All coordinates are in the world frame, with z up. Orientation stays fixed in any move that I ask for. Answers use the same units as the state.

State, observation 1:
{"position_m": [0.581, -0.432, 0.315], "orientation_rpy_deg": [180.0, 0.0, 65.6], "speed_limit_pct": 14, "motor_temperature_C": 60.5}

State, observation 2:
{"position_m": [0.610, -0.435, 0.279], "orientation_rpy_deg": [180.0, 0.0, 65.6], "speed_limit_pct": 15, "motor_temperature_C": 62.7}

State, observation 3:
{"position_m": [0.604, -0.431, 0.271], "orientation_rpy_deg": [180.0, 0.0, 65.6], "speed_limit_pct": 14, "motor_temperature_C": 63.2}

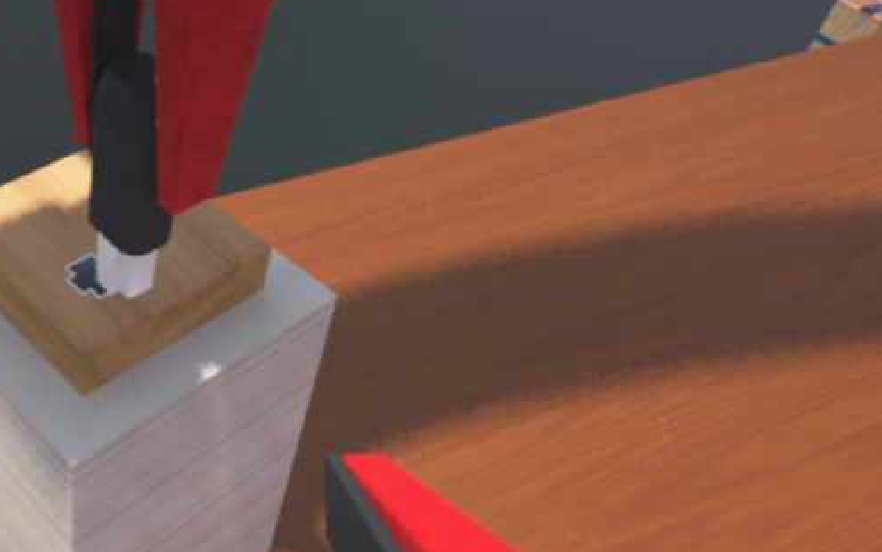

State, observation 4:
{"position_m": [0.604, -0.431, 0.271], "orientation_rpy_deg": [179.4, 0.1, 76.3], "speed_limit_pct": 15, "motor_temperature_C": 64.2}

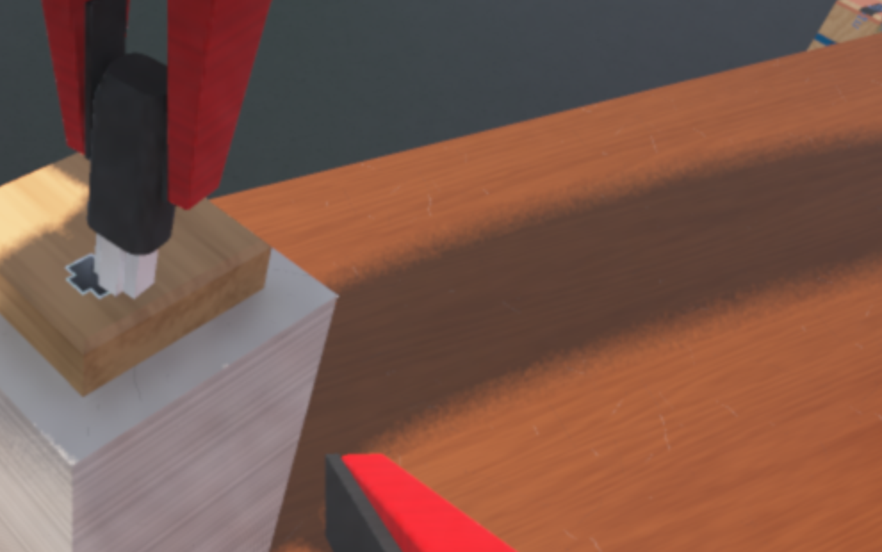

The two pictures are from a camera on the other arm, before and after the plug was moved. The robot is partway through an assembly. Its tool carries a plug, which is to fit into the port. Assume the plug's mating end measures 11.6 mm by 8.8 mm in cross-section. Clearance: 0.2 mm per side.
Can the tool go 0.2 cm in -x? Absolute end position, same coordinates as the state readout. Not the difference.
[0.602, -0.431, 0.271]

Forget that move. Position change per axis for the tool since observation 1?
[0.023, 0.001, -0.044]
